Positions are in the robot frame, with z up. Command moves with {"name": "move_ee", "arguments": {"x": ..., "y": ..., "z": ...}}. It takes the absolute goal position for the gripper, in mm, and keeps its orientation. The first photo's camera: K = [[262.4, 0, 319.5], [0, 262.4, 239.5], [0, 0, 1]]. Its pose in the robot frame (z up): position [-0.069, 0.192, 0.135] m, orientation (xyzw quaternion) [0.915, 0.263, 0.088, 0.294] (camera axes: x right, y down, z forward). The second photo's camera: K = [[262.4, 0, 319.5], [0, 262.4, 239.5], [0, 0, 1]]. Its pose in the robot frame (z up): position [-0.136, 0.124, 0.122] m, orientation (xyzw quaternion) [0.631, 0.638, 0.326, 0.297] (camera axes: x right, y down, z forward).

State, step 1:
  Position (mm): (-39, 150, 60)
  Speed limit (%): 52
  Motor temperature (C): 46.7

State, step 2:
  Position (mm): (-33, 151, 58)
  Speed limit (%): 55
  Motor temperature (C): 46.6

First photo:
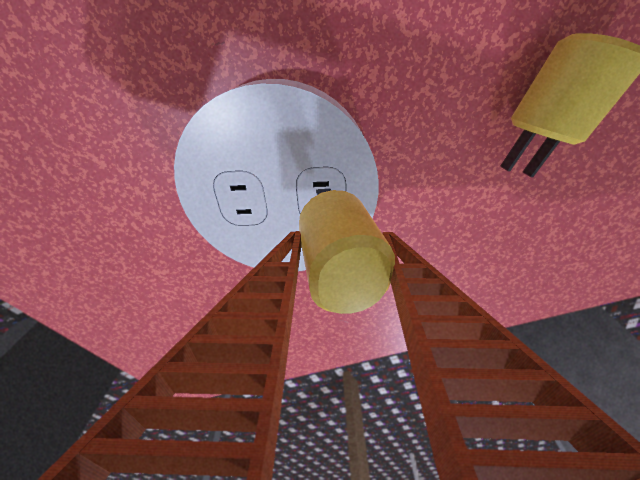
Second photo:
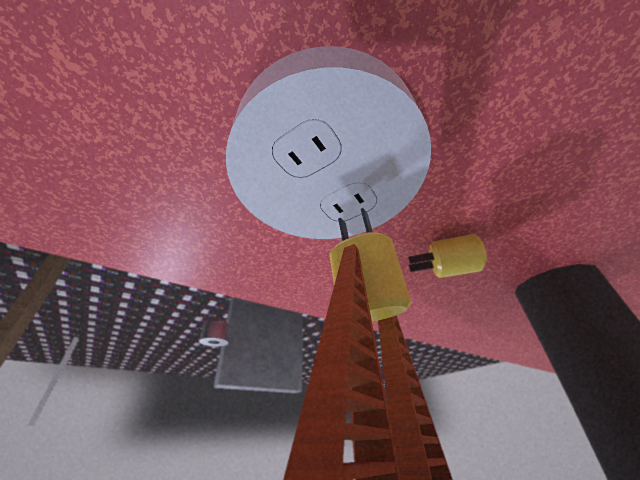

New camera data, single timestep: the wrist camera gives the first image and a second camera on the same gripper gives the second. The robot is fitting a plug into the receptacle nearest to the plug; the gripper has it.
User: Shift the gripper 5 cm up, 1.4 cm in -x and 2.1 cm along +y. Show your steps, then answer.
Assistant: Now at (-33, 151, 58)
Move by (-14, 21, 50)
x: -33 - 14 = -47
y: 151 + 21 = 172
z: 58 + 50 = 108
=> {"name": "move_ee", "arguments": {"x": -47, "y": 172, "z": 108}}
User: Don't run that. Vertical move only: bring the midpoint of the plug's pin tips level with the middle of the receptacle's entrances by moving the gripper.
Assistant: {"name": "move_ee", "arguments": {"x": -33, "y": 151, "z": 49}}
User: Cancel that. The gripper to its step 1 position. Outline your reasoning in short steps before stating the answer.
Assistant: Now at (-33, 151, 58)
Move by (-6, -1, 2)
x: -33 - 6 = -39
y: 151 - 1 = 150
z: 58 + 2 = 60
=> {"name": "move_ee", "arguments": {"x": -39, "y": 150, "z": 60}}
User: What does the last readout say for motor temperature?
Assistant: 46.6 C
